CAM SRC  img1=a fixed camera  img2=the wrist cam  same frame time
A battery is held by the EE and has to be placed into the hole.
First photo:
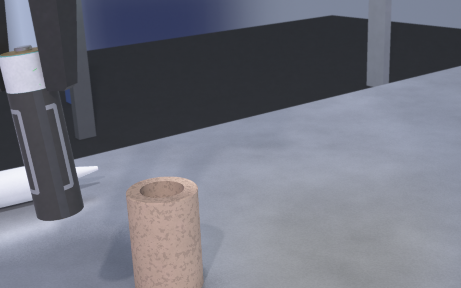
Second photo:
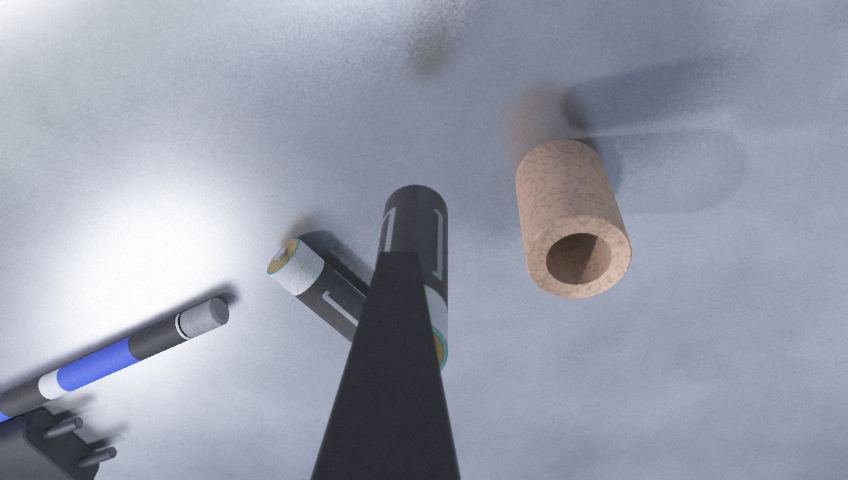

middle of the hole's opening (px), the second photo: [578, 259]
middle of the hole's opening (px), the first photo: [161, 189]
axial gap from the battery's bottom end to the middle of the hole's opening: 7.4 mm
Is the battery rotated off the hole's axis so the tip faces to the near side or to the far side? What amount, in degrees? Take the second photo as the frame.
far side, 6°
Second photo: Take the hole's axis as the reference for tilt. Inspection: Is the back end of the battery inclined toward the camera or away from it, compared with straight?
The back end is inclined 6° toward the camera.
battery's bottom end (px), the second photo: [415, 212]
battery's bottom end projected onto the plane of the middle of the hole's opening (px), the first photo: [63, 234]
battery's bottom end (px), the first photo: [60, 212]
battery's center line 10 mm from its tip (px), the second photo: [414, 234]
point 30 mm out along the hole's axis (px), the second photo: [598, 345]
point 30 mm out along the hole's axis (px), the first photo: [155, 108]
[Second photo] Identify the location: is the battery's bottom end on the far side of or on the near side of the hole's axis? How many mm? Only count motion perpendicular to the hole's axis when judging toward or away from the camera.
near side, 23.0 mm
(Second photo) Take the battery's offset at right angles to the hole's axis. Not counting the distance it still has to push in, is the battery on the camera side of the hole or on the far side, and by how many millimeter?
On the camera side, 23.0 mm.
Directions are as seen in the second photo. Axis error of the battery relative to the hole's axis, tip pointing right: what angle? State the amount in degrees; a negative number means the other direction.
-1
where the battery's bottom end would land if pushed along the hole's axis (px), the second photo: [417, 195]
